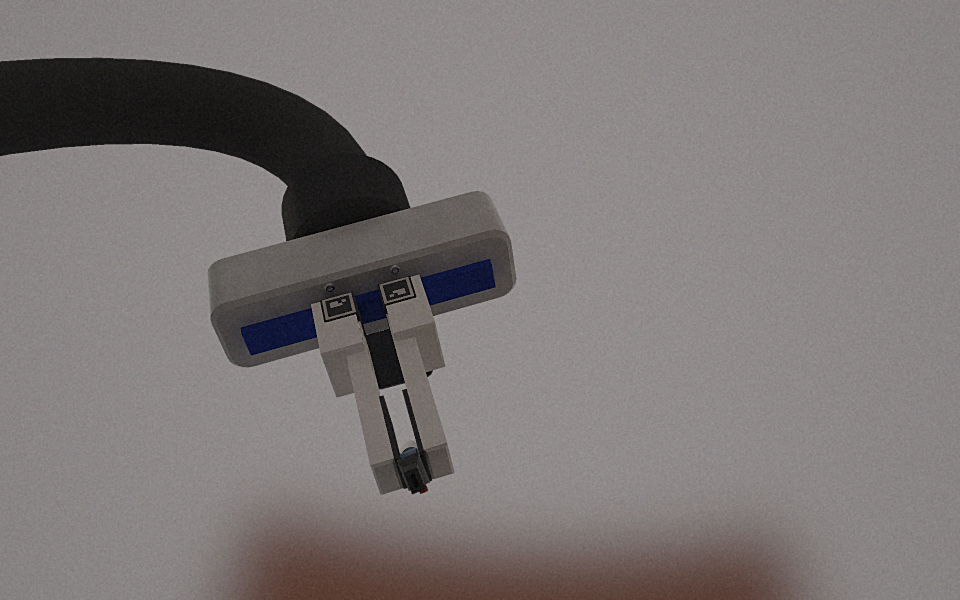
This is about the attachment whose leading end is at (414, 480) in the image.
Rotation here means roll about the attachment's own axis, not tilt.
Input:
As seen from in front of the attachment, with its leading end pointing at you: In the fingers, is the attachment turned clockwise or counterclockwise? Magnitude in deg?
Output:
Counterclockwise, 6°
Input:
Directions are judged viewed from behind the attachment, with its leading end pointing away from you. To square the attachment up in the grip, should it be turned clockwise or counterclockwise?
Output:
Counterclockwise
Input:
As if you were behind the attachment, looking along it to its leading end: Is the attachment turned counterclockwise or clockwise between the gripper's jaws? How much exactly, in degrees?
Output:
Clockwise, 6°
